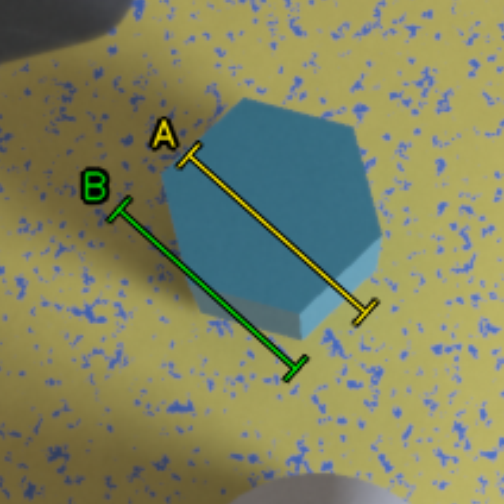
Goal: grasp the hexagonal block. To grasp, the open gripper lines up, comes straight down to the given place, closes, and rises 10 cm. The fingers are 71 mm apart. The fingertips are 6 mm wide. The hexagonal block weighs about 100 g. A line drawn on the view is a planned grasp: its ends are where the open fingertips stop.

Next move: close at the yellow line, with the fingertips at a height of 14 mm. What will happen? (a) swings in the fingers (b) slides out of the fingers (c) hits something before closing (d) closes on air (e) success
e
